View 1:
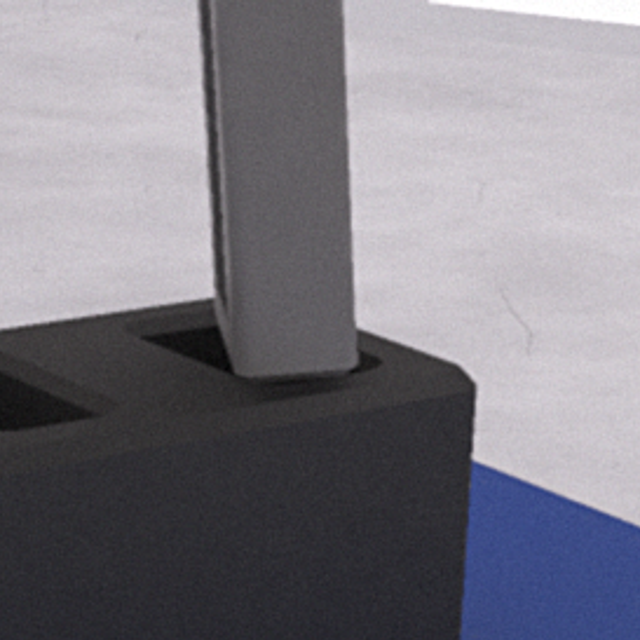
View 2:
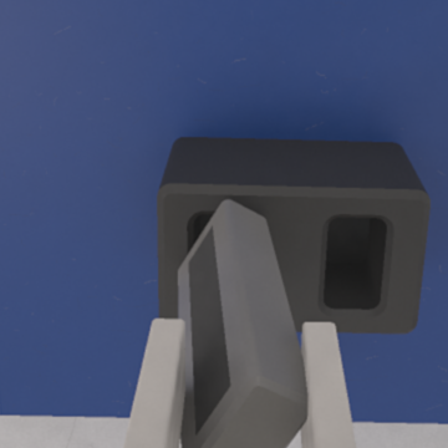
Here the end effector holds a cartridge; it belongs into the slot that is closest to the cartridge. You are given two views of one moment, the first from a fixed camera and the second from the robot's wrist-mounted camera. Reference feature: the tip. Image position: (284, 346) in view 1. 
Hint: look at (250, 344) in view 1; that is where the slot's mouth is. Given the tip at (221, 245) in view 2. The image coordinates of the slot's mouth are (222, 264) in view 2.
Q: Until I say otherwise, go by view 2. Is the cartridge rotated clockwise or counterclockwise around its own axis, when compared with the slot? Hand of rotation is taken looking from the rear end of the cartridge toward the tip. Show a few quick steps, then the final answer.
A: Across its tip, its midline runs from (203, 236) to (239, 254)
Matched to the slot, that would run from (200, 246) to (243, 245)
So it's rolled about 30° clockwise
Final answer: Clockwise
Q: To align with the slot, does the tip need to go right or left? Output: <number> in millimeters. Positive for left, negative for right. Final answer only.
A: -0.6
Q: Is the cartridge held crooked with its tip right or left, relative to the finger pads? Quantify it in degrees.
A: Left, 6°
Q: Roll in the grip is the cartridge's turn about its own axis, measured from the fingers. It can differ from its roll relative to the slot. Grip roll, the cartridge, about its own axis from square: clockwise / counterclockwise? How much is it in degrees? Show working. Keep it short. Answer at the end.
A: Across its tip, its midline runs from (203, 236) to (239, 254)
Square in the fingers, that would run from (200, 246) to (243, 245)
So it's rolled about 30° clockwise
Final answer: Clockwise, 30°
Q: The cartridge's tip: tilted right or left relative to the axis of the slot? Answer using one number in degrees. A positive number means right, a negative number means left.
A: -6
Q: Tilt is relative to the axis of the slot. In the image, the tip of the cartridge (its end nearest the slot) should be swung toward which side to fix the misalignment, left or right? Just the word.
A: right
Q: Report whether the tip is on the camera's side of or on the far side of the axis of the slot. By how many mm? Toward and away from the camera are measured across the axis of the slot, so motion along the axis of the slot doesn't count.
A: Camera's side, 5.6 mm
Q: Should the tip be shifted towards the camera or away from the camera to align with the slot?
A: Away
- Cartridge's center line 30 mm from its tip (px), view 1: (270, 57)
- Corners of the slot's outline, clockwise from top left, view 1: (124, 325), (234, 309), (380, 363), (267, 383)
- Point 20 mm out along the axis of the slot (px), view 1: (257, 154)
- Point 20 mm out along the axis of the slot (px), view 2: (218, 308)
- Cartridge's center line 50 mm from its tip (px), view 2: (239, 374)
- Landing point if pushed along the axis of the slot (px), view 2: (222, 243)
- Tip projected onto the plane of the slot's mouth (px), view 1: (284, 356)
